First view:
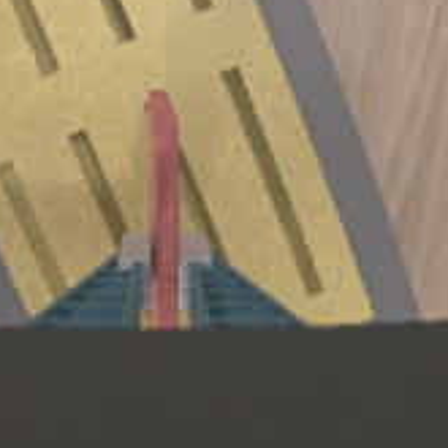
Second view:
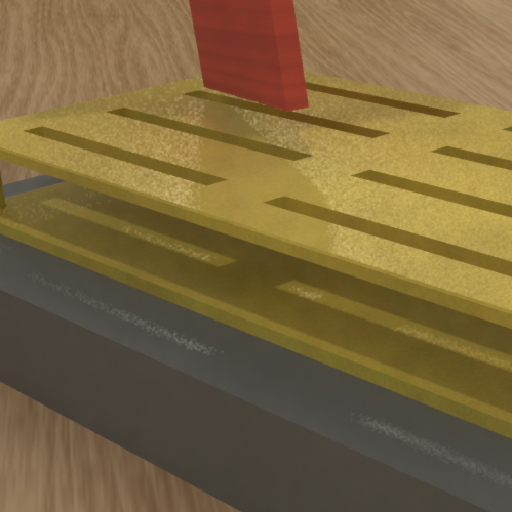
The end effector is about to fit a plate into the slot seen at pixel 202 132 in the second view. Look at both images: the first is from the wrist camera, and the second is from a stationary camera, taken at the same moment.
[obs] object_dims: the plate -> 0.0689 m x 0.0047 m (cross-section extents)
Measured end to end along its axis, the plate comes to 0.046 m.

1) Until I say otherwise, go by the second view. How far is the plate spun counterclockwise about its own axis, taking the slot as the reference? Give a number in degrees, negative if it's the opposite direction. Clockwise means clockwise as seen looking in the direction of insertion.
-22

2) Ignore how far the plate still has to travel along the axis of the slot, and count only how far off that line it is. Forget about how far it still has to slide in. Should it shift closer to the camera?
Yes

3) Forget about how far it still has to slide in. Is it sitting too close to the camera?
No

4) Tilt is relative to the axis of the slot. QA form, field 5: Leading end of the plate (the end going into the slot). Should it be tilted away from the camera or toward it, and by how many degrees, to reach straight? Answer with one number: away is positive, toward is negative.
6°

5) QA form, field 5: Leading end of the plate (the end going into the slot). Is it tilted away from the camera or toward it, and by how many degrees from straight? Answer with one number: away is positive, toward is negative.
-6°

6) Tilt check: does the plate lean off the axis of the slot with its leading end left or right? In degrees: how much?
right, 4 degrees

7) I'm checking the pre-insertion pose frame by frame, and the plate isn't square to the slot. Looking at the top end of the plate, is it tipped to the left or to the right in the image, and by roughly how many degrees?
To the left, about 4°
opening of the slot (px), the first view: (200, 216)
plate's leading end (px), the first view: (157, 216)
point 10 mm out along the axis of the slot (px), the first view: (202, 223)
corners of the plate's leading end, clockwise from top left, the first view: (148, 89), (166, 88), (166, 330), (150, 331)
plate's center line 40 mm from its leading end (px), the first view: (166, 274)
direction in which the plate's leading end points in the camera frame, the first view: [-0.07, -0.29, 0.95]
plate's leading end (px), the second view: (251, 96)
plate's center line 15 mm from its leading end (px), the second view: (240, 28)
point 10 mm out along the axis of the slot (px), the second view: (197, 87)
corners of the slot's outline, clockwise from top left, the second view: (105, 111), (124, 107), (313, 155), (293, 160)
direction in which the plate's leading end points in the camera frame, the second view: [0.13, 0.93, 0.34]
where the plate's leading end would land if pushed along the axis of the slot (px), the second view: (253, 126)
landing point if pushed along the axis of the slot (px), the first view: (157, 211)

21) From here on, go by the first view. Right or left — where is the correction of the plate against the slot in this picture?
Right

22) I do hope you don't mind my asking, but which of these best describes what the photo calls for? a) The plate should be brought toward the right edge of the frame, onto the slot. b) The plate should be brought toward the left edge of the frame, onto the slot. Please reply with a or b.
a
